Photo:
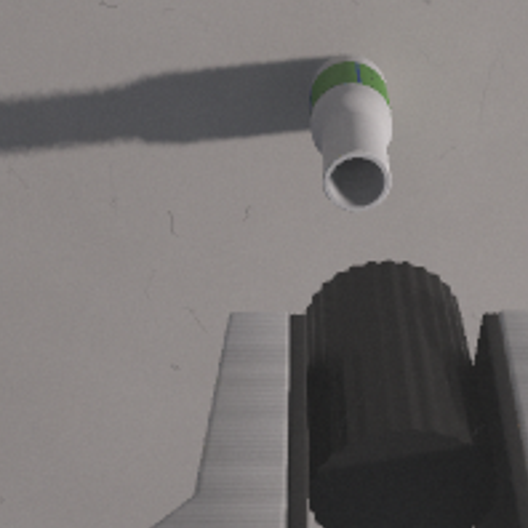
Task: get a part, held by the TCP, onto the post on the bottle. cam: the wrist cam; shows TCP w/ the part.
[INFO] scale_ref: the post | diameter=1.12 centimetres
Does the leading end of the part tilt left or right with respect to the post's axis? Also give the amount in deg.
0 degrees
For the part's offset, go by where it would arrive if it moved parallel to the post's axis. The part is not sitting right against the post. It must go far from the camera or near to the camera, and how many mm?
Far from the camera, by 9.0 mm.
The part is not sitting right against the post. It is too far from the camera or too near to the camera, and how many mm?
Too near to the camera, by 9.0 mm.
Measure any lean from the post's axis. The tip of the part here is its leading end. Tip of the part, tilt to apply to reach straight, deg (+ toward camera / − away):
-5°
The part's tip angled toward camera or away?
toward
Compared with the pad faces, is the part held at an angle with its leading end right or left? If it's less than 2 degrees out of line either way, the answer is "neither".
neither
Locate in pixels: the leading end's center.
(382, 323)
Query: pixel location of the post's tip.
(357, 182)
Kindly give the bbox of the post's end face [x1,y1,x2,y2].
[323, 151, 390, 212]
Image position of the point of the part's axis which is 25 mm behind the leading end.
(403, 495)
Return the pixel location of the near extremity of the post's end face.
(353, 151)
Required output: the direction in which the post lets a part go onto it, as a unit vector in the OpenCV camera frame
[-0.03, -0.55, 0.83]
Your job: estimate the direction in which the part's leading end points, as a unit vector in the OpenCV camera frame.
[-0.04, -0.62, 0.79]
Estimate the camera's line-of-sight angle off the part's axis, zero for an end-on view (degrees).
41 degrees
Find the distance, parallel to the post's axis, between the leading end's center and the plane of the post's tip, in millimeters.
52.1 mm
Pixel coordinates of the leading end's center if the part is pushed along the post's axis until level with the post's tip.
(360, 131)
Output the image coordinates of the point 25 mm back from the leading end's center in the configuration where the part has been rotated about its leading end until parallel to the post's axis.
(400, 480)
